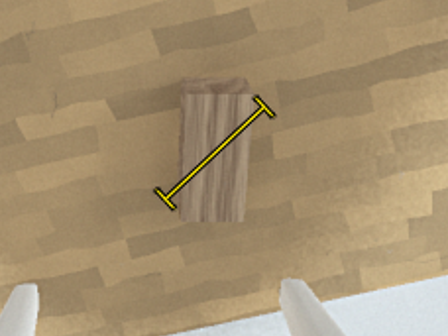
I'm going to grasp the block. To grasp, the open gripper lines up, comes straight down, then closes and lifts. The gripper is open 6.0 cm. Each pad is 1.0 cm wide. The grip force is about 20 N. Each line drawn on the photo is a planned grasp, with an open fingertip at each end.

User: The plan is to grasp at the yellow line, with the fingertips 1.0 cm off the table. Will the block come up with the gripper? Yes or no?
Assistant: Yes
